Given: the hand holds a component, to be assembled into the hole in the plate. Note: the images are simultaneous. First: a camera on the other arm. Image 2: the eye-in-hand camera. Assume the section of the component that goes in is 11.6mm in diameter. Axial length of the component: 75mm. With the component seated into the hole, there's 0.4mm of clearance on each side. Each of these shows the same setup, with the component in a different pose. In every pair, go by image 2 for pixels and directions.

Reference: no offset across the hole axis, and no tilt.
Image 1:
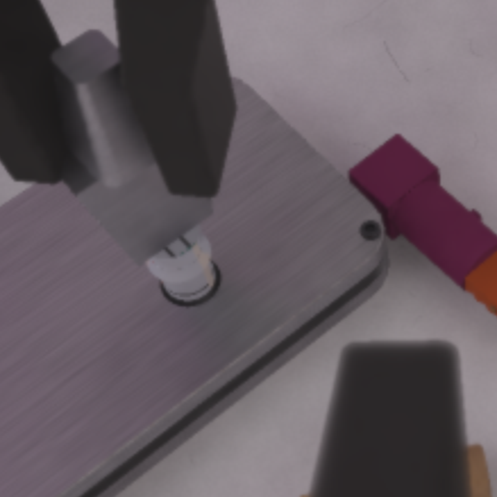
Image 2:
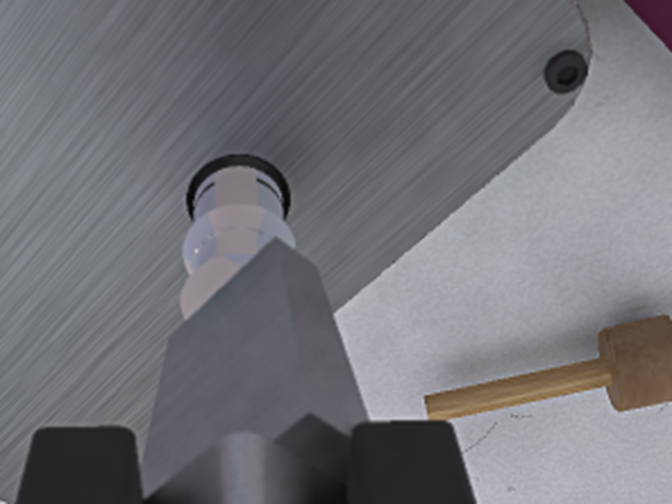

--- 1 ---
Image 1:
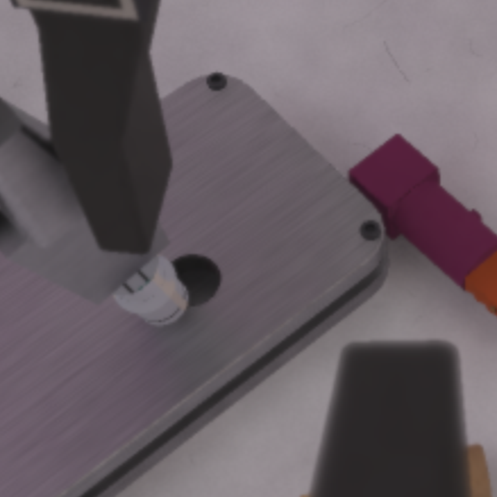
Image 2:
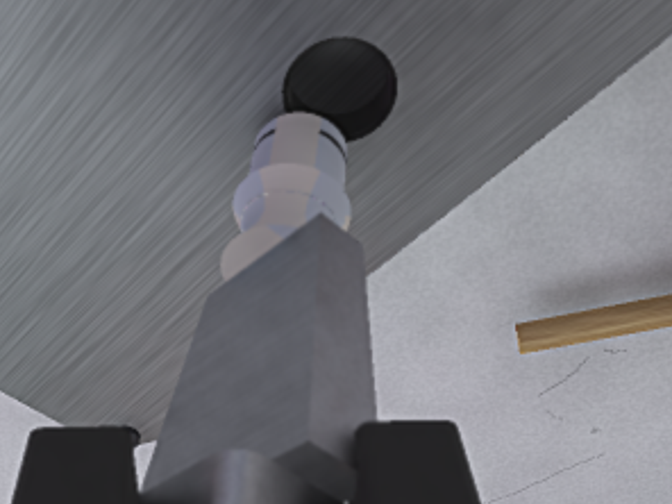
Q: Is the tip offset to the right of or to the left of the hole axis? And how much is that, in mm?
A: 5 mm left

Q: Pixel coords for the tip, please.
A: (301, 149)

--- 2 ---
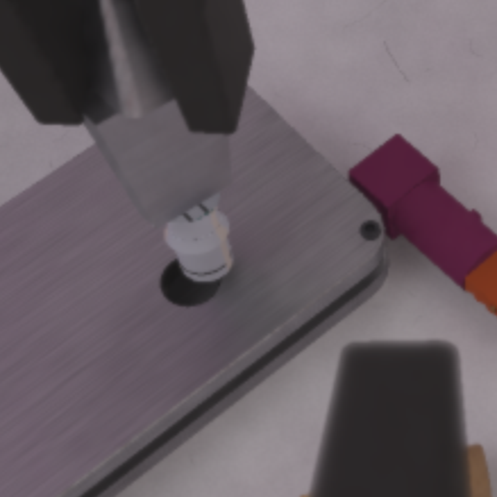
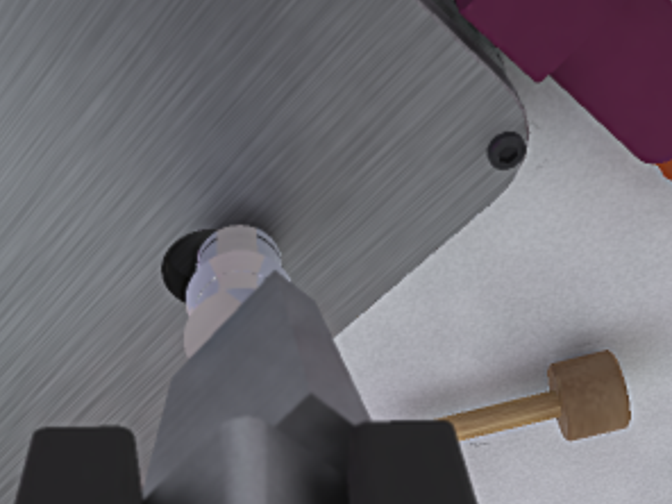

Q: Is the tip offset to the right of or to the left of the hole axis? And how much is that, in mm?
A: 4 mm right

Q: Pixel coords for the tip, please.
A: (239, 263)

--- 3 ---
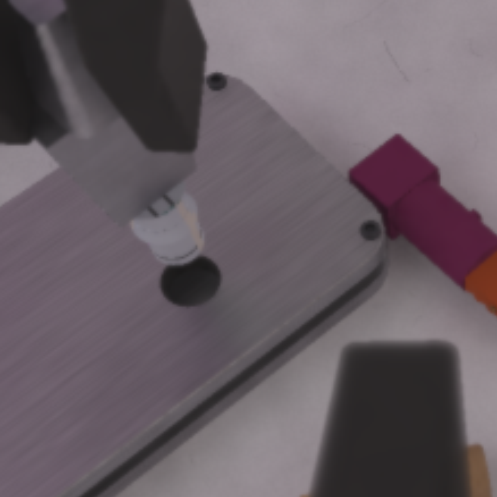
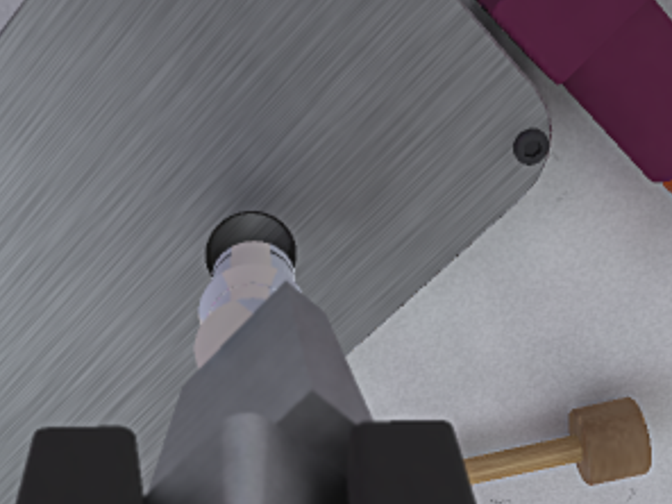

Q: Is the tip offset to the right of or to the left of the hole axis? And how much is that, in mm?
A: 0 mm

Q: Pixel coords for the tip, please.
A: (253, 279)

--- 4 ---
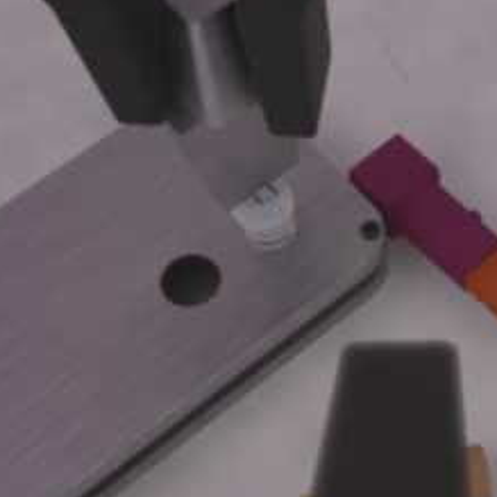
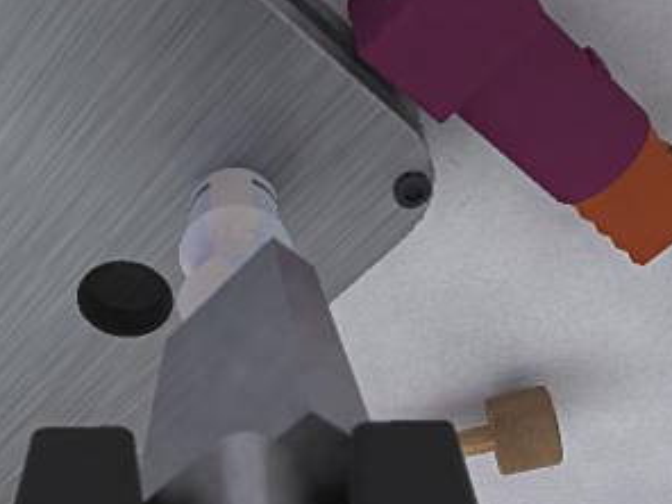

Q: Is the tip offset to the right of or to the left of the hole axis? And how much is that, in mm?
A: 14 mm right

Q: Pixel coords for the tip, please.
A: (233, 205)
